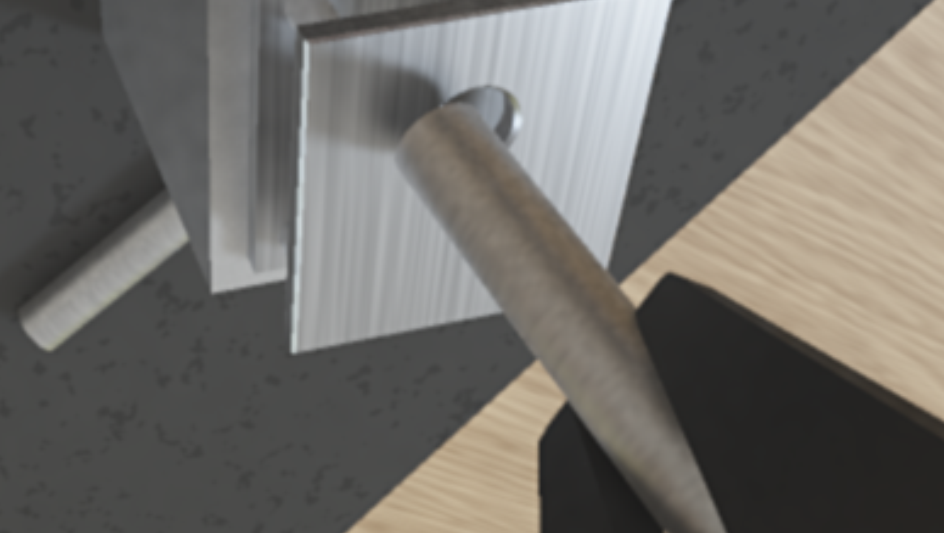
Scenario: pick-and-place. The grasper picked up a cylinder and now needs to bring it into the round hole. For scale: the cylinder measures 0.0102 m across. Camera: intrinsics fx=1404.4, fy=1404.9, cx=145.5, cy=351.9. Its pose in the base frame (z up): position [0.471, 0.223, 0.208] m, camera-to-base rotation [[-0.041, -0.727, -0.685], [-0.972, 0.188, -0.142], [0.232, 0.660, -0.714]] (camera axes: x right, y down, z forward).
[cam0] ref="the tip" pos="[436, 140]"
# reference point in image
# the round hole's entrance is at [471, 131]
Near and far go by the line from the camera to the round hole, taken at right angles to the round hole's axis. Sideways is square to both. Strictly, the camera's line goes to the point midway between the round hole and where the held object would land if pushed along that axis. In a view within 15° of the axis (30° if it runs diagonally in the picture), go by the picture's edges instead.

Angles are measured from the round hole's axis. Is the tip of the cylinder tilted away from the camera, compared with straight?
No
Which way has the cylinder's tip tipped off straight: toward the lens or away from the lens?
Toward the lens, by 14°.
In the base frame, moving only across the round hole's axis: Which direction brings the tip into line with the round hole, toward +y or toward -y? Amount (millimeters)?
-y, 5.8 mm
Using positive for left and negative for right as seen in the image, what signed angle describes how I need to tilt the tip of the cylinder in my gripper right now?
-2°
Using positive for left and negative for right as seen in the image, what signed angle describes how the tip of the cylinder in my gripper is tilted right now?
2°
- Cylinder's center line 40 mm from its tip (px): [659, 428]
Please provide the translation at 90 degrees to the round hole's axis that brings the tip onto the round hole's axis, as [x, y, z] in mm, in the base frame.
[-2.4, -5.8, 0.0]
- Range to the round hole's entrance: 16.1 cm
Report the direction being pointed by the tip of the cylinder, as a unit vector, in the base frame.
[0.19, 0.17, -0.97]
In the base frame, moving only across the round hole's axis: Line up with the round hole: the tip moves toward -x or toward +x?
-x
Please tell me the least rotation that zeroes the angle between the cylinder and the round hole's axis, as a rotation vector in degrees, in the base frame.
[-10, 11, 0]
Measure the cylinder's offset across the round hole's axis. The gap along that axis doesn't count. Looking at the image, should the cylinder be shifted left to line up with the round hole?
No
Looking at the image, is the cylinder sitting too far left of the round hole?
Yes
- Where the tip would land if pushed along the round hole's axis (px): [424, 121]
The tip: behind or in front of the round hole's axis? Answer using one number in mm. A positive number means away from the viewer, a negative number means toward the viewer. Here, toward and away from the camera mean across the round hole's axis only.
-5.2
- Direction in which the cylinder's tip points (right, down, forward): [-0.40, -0.74, 0.54]
